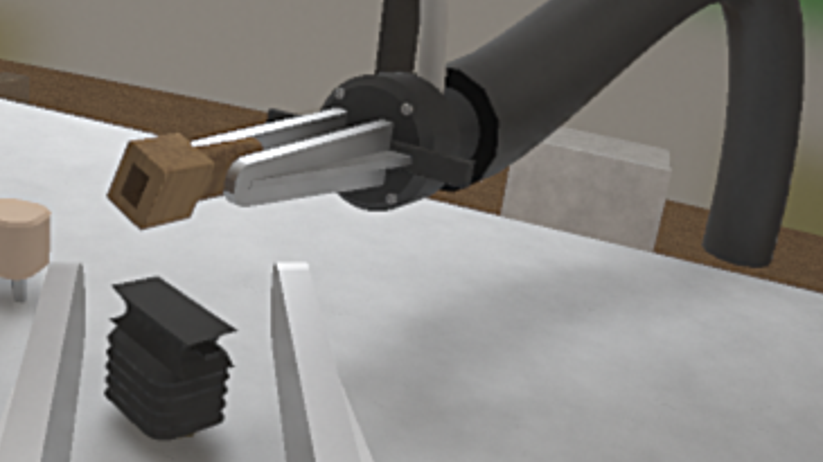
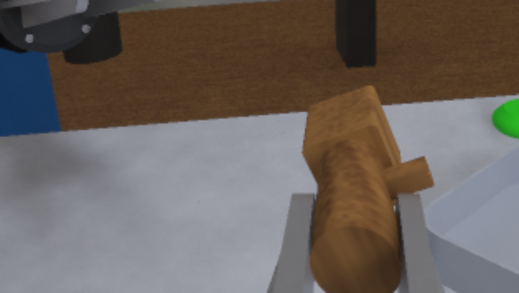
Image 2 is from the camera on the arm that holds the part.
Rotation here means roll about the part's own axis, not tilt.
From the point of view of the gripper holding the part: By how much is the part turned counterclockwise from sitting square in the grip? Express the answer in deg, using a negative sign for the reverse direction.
+21
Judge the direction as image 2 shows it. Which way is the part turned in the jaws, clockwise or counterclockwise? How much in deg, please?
21° counterclockwise
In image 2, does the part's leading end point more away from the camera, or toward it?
away
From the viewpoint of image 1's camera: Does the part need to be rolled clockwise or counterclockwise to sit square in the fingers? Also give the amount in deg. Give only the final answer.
21° counterclockwise
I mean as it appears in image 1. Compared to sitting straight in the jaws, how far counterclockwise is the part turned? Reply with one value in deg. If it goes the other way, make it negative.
-21
